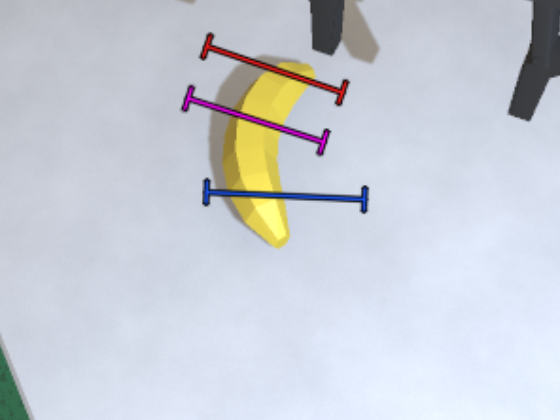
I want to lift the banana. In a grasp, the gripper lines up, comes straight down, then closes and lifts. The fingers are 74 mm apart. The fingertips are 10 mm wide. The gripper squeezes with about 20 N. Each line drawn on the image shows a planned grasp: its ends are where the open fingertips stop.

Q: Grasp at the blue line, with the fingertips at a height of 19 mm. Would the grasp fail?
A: Yes.
